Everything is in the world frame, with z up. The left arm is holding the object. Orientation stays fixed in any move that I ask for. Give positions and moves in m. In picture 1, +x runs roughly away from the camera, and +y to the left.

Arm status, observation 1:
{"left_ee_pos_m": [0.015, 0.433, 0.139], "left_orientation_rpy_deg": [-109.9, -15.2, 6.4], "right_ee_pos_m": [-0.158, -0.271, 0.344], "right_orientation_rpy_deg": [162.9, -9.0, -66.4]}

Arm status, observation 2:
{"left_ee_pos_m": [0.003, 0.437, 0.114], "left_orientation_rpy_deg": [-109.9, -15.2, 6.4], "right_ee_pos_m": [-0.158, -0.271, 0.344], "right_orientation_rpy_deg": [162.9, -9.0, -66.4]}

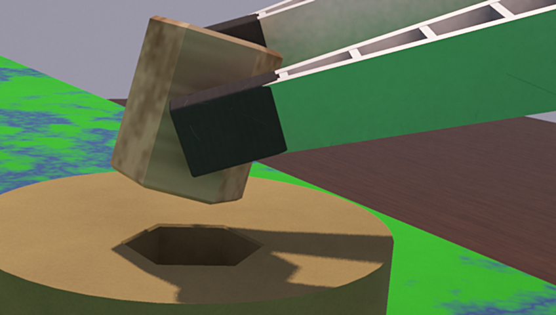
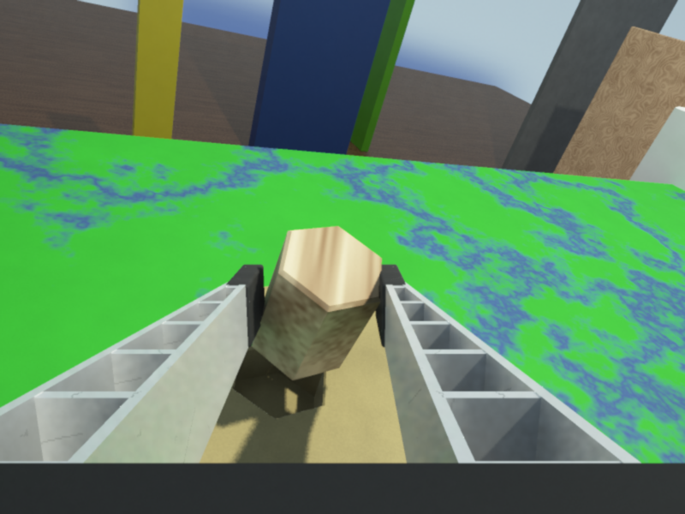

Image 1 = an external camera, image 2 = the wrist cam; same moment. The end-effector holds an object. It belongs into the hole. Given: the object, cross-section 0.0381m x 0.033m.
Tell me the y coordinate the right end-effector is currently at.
-0.271
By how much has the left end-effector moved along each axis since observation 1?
[-0.012, 0.004, -0.025]
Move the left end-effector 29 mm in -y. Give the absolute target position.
[0.003, 0.408, 0.114]
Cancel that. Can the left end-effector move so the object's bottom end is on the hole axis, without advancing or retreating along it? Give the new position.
[0.001, 0.431, 0.114]
